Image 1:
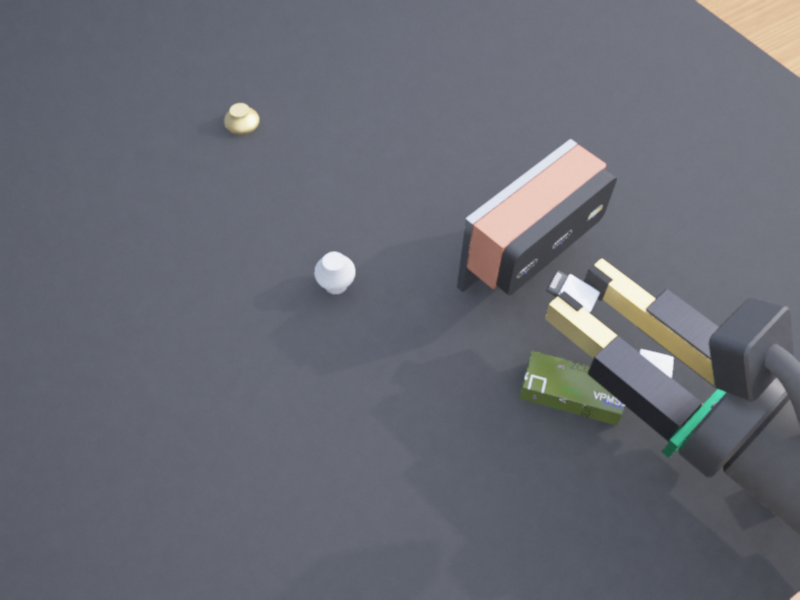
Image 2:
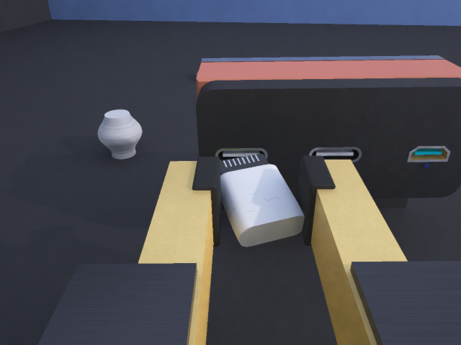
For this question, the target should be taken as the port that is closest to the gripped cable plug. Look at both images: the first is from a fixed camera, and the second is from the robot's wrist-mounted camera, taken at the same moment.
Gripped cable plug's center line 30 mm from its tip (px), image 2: (270, 225)

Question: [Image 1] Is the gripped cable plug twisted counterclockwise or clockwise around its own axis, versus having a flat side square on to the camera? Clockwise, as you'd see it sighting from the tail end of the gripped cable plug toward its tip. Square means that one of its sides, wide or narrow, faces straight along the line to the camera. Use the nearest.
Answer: Clockwise

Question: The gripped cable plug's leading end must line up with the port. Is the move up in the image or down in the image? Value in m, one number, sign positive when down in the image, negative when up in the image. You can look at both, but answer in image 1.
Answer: +0.004

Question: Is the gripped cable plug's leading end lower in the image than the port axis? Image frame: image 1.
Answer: No
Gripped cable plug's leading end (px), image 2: (239, 162)
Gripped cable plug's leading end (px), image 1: (551, 280)
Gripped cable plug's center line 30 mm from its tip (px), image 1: (589, 302)

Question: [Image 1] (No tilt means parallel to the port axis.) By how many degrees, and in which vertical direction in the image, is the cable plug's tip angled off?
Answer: 7.7° down
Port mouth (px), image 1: (527, 268)
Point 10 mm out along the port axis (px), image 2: (241, 167)

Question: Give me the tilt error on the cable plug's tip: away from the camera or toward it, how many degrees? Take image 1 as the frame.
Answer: Toward the camera, 20.2°
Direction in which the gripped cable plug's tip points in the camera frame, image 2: [-0.30, -0.64, 0.70]
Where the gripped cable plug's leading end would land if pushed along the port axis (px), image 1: (528, 261)
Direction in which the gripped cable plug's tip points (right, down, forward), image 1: [-0.85, -0.52, 0.07]
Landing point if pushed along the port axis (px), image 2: (238, 135)

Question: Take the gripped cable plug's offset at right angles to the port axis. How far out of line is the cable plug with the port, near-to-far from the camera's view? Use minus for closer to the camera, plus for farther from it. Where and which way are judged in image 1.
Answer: -8 mm
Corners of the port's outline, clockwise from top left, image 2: (218, 150), (264, 150), (264, 161), (218, 161)
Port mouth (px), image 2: (241, 156)

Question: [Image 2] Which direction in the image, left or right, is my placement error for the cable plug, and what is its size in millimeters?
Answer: Left, 1 mm
